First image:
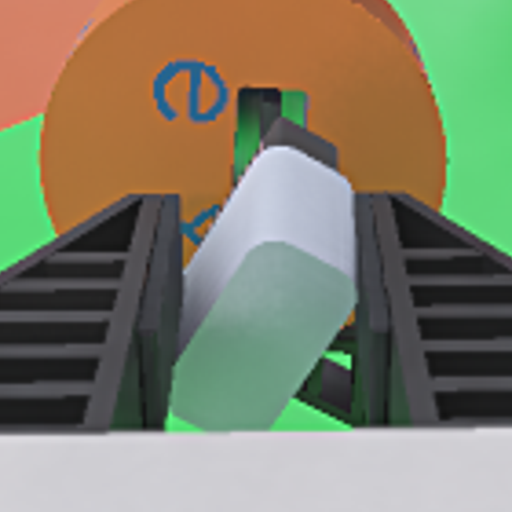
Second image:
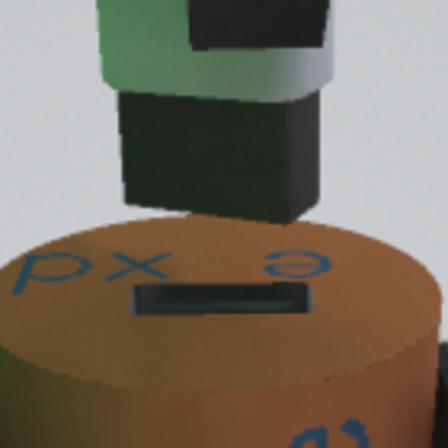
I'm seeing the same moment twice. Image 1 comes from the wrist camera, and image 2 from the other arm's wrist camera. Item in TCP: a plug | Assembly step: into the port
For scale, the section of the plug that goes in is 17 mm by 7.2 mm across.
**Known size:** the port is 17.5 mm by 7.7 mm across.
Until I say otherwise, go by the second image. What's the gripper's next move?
Twist the plug 27° counterclockwise, as seen from its rear end. Then slide it straight in.

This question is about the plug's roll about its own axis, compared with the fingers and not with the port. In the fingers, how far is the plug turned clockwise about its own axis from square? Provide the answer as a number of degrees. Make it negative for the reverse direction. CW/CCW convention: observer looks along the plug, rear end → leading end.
31
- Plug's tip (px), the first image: (267, 196)
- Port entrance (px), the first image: (268, 164)
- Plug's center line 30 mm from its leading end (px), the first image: (257, 339)
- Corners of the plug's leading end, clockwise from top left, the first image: (279, 112), (340, 147), (257, 275), (197, 244)
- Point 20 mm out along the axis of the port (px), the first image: (267, 240)
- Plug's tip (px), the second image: (220, 204)
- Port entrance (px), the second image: (221, 298)
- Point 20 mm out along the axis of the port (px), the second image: (218, 87)
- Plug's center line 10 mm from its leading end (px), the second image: (217, 95)
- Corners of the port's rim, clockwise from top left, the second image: (132, 284), (310, 281), (316, 313), (126, 315)
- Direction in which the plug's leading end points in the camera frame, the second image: [0.03, 0.90, 0.43]
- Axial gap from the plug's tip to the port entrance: 9 mm
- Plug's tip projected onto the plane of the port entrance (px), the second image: (222, 298)
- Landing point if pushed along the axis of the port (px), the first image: (268, 164)

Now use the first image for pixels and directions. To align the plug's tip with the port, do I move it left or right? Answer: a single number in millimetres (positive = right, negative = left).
0
